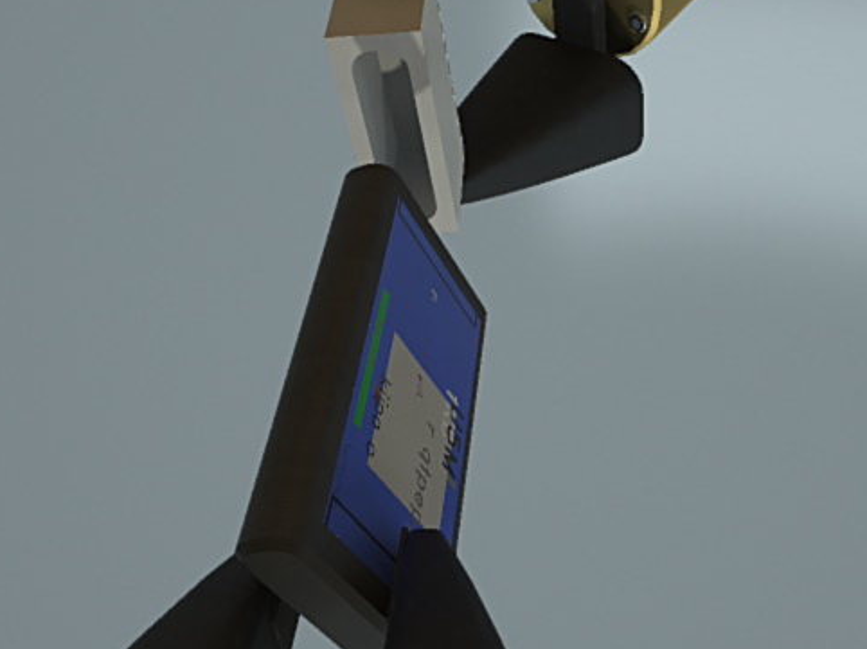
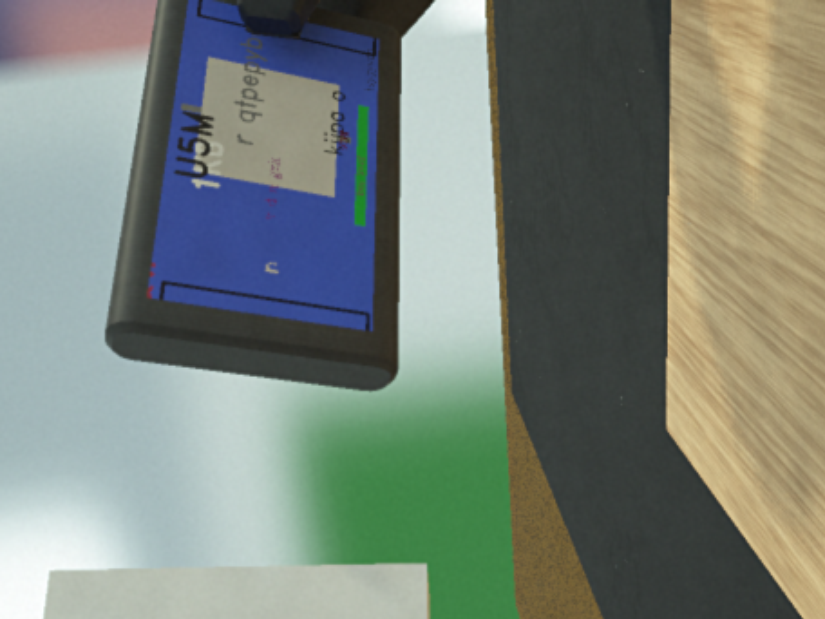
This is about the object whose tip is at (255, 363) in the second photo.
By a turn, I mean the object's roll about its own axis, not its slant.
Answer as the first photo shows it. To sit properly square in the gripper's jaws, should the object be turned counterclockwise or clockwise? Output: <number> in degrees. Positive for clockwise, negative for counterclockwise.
20
